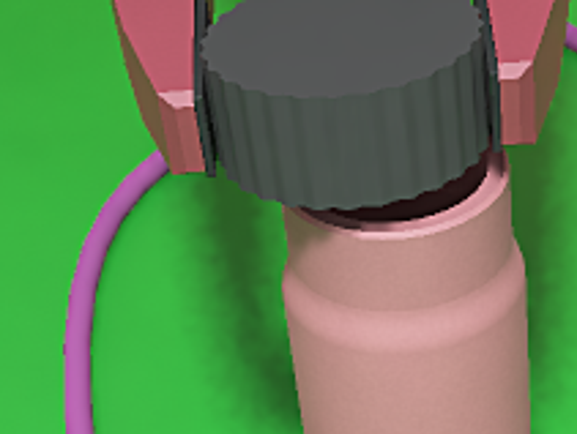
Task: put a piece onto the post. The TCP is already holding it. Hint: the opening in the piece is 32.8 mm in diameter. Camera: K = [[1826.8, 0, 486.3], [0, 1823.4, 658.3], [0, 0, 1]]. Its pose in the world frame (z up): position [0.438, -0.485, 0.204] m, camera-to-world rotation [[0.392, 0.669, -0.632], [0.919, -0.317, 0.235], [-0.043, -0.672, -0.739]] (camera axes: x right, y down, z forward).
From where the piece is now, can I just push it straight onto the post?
No. Swing the piece's top 5° to the near side, pivoting on its leading end. Shift the piece 5 mm right. Then guide it straight on.
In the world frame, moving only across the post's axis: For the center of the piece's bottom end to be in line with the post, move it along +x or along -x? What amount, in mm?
+x, 2 mm
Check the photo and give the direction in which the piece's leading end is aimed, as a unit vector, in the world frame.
[0.08, -0.01, -1.00]
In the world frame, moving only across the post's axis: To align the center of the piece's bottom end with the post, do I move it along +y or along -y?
+y
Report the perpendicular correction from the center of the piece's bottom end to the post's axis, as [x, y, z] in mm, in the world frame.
[1.7, 4.6, 0.0]
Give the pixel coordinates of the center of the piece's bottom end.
(354, 141)
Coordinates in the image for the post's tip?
(393, 167)
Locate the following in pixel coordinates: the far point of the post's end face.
(386, 108)
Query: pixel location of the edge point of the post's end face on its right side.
(504, 157)
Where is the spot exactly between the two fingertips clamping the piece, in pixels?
(350, 125)
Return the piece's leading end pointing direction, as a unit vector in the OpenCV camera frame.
[0.06, 0.73, 0.68]
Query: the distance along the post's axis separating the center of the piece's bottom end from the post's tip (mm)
5 mm
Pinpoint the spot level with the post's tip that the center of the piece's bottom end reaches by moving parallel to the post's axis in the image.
(358, 169)
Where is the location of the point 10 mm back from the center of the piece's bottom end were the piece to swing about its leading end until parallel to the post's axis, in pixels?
(347, 75)
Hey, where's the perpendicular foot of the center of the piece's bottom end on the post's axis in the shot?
(390, 138)
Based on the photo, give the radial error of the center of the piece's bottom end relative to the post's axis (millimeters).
5 mm
